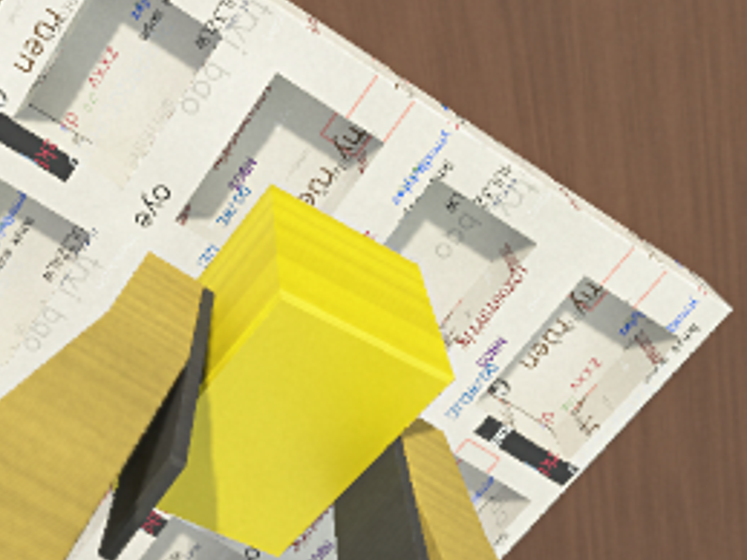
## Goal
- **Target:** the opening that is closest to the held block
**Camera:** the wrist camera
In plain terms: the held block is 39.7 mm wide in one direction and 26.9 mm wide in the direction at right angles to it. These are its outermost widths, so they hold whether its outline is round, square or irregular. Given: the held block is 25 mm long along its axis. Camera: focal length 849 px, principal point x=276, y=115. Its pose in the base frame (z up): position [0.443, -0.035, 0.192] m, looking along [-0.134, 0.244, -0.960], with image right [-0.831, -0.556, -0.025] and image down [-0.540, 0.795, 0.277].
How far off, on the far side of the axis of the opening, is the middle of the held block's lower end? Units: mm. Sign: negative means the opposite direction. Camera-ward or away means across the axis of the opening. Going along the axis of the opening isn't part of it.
-1
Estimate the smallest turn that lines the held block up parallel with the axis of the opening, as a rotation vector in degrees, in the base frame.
[7, 10, 0]
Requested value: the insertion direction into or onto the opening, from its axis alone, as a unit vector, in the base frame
[0.00, 0.00, -1.00]
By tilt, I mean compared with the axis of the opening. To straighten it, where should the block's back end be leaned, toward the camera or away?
It should be leaned toward the camera.
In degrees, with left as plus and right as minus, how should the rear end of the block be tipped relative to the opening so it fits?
+5°
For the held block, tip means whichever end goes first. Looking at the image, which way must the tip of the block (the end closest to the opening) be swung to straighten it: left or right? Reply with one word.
right
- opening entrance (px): x=278, y=182
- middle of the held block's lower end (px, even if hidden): x=271, y=313
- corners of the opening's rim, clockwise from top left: x=276, y=71, x=385, y=143, x=279, y=285, x=174, y=220
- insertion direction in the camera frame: [0.02, -0.28, 0.96]
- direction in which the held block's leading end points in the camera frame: [-0.05, -0.45, 0.89]
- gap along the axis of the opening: 59 mm
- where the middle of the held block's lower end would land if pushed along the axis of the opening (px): x=279, y=180
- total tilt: 12°
